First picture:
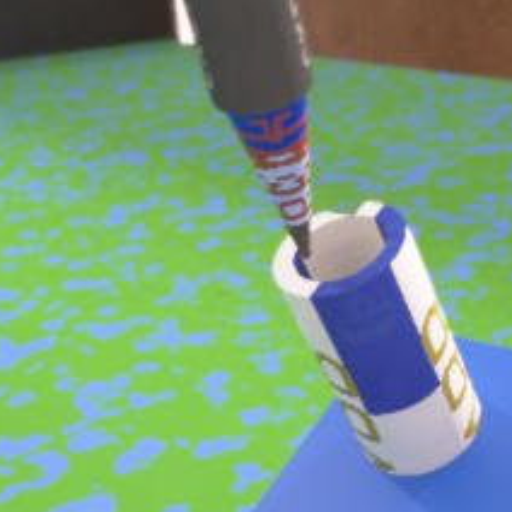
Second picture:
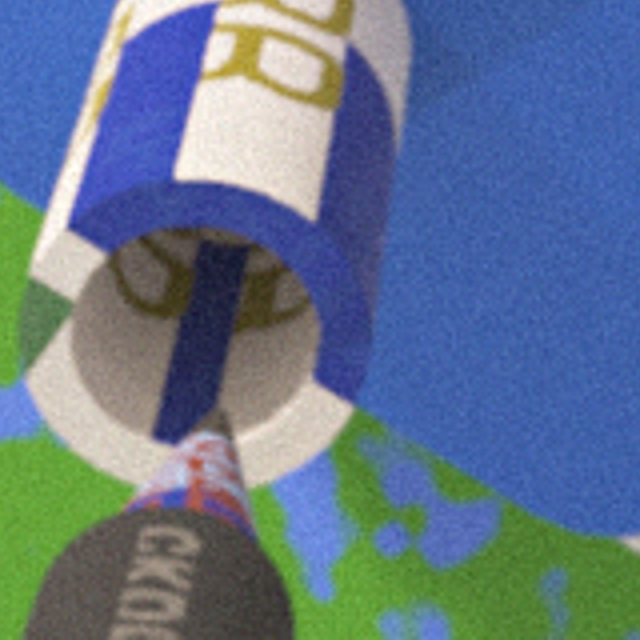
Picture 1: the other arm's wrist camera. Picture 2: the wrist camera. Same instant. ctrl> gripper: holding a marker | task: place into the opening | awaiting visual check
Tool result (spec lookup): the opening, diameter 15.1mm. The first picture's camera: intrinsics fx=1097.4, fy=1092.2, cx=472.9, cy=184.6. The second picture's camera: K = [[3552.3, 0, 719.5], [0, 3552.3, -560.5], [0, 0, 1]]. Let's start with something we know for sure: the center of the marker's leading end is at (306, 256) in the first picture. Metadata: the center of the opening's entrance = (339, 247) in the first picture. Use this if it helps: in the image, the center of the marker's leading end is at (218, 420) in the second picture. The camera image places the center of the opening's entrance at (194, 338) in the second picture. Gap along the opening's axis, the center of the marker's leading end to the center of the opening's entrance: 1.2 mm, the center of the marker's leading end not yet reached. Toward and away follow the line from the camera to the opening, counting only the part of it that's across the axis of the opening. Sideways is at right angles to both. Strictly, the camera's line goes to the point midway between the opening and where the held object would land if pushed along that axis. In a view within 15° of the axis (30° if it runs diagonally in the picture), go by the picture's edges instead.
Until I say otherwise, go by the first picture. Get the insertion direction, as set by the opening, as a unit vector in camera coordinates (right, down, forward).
[0.27, 0.77, 0.58]
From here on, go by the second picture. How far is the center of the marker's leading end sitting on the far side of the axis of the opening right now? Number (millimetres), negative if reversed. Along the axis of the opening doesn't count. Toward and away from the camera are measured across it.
4.4
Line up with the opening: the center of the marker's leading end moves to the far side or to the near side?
Near side
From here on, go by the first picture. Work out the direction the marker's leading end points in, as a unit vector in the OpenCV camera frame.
[0.11, 0.80, 0.59]
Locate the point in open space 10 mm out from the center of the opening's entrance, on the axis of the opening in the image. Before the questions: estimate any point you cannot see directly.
(316, 196)
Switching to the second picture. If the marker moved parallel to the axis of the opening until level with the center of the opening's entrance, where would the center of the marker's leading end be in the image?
(220, 410)
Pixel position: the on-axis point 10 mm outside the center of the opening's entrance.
(175, 425)
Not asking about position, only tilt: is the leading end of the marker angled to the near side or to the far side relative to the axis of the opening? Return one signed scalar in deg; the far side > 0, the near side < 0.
9
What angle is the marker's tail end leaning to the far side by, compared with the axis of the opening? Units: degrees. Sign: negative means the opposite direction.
-9
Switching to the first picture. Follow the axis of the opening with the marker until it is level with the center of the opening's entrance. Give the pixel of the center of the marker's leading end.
(309, 261)
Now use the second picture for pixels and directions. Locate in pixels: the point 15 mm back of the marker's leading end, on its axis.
(192, 519)
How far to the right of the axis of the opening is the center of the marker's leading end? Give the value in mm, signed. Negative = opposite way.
2.4
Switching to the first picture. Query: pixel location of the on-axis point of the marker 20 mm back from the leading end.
(277, 147)
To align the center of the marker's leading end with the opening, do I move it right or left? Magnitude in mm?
5.0 mm right
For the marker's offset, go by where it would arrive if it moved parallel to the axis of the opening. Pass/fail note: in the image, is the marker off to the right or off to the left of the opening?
Off to the left
